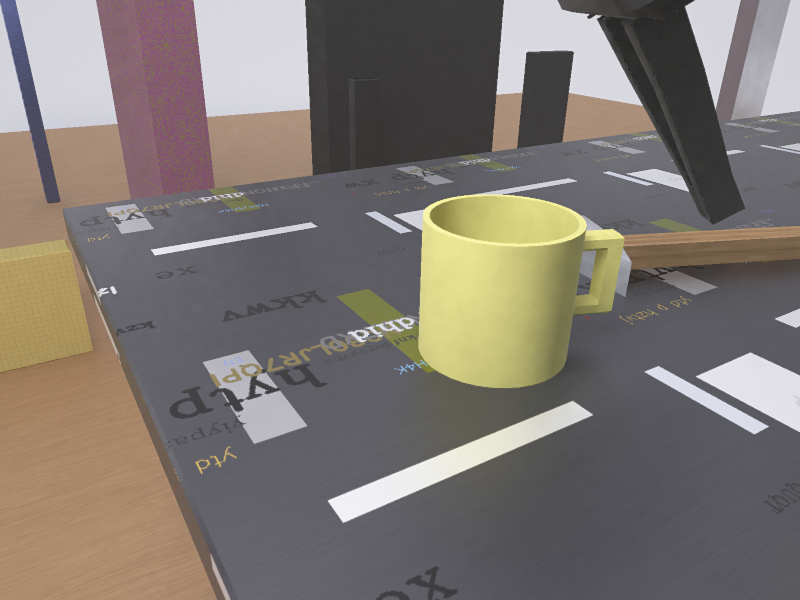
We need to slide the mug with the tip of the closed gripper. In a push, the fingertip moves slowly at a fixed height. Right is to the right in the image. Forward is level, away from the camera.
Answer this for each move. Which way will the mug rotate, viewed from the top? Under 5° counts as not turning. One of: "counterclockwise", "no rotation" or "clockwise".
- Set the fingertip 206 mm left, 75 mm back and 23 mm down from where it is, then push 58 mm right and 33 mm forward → no rotation
